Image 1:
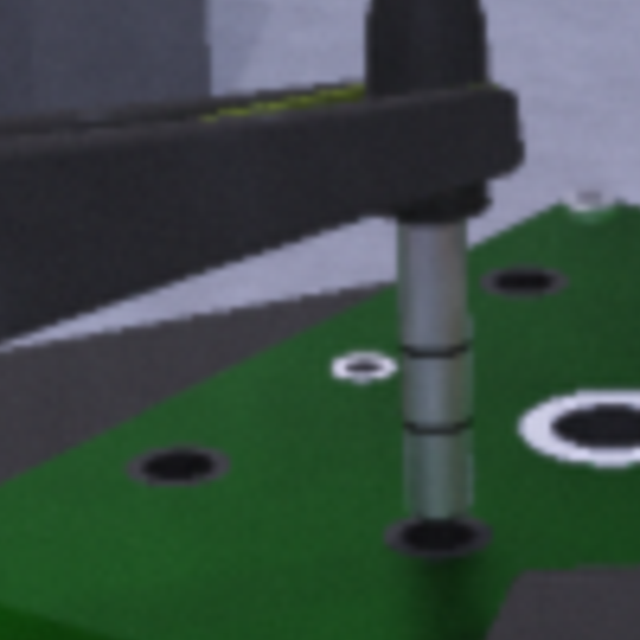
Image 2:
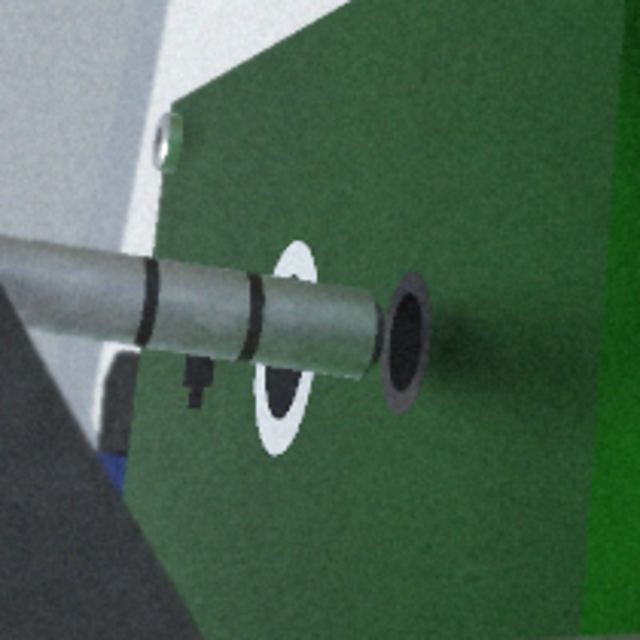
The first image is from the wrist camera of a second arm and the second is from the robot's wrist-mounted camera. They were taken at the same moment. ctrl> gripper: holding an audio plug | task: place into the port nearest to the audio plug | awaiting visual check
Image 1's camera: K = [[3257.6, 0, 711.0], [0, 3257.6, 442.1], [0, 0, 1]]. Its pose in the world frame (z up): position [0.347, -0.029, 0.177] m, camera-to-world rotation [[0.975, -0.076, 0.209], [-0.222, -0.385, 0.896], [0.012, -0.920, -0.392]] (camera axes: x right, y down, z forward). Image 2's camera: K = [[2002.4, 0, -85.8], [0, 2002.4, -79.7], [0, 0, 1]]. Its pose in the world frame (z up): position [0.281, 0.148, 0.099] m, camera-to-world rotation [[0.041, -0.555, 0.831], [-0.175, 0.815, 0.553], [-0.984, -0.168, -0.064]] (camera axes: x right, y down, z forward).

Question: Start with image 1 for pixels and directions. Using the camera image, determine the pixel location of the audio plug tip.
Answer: (439, 513)
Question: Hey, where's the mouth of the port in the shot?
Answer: (438, 535)
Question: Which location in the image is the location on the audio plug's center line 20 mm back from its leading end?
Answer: (433, 310)
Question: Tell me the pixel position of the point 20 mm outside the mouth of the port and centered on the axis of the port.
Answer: (433, 335)
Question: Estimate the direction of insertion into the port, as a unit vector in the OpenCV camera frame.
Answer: [-0.01, 0.92, 0.39]
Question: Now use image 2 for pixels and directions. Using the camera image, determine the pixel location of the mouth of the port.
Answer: (405, 342)
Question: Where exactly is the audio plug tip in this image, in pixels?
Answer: (374, 335)
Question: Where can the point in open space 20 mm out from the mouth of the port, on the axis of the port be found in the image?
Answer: (132, 299)
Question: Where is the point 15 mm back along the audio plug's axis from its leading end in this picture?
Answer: (169, 305)
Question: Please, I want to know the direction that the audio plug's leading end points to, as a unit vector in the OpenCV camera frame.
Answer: [0.99, 0.16, 0.06]
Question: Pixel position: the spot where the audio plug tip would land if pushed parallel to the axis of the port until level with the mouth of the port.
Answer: (405, 340)
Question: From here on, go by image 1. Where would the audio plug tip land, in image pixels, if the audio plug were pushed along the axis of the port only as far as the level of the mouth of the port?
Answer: (439, 535)
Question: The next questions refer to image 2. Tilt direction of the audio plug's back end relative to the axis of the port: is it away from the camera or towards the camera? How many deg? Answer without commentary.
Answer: 0.3 degrees away
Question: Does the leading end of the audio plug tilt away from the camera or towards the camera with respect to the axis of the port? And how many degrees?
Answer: 0.3 degrees towards
